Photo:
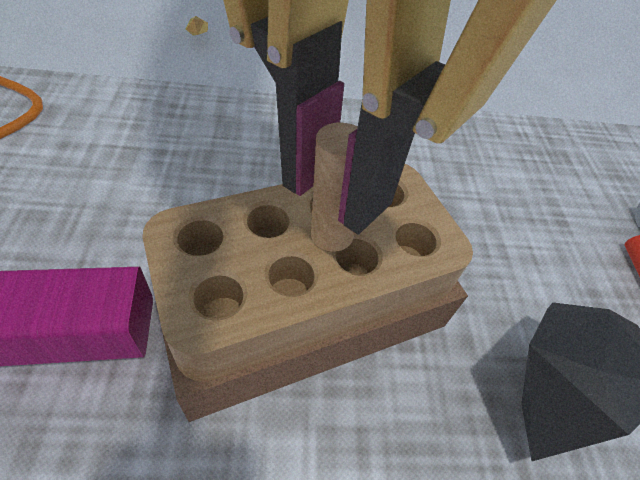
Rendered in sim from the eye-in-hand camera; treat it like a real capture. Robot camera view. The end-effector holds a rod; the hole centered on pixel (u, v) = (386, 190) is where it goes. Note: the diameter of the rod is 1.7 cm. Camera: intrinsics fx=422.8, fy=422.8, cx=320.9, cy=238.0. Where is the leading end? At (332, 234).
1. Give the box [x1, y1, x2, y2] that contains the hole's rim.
[367, 176, 405, 204]
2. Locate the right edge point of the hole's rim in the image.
(405, 195)
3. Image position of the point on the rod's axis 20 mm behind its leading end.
(336, 199)
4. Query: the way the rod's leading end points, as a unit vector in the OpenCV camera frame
[-0.05, 0.64, 0.77]
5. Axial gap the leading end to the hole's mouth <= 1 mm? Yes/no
yes
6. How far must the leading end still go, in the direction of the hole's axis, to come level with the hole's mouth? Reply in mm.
0.7 mm
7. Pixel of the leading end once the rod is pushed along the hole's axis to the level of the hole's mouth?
(331, 235)
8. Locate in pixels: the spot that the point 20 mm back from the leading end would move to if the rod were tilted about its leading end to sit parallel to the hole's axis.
(339, 200)
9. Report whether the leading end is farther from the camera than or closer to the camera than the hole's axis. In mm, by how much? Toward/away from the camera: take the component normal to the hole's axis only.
33.0 mm closer
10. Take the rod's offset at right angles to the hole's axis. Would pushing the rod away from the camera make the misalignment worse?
No
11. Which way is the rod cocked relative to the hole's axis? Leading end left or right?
right
